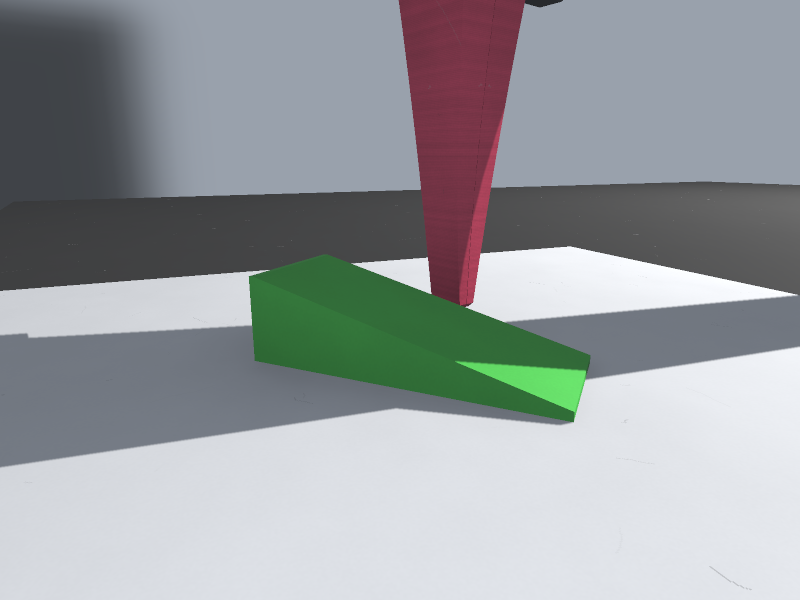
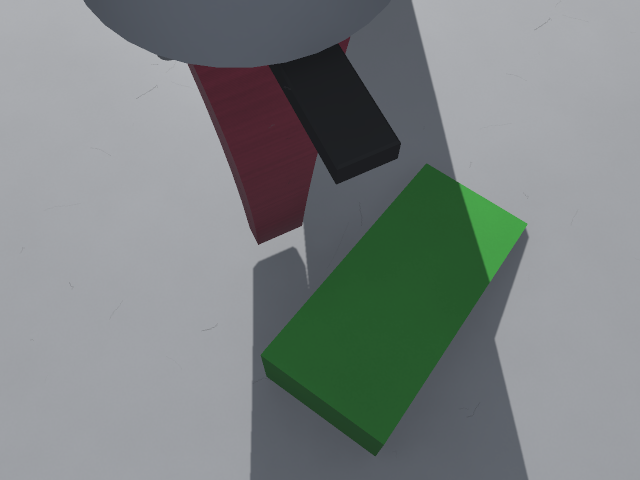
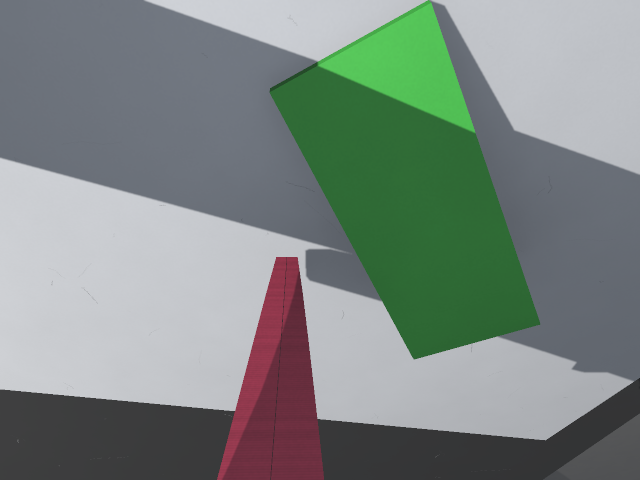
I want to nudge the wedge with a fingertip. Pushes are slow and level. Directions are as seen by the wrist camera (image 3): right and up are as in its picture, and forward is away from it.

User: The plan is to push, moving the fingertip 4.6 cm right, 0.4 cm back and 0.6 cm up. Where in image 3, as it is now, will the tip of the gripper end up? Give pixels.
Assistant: (412, 255)

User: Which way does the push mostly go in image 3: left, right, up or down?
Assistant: right

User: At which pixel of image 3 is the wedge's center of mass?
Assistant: (430, 238)

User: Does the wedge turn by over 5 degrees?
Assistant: Yes.

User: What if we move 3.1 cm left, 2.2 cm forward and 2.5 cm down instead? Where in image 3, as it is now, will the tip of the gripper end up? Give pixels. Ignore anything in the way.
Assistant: (220, 323)

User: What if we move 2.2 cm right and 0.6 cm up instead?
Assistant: (345, 254)
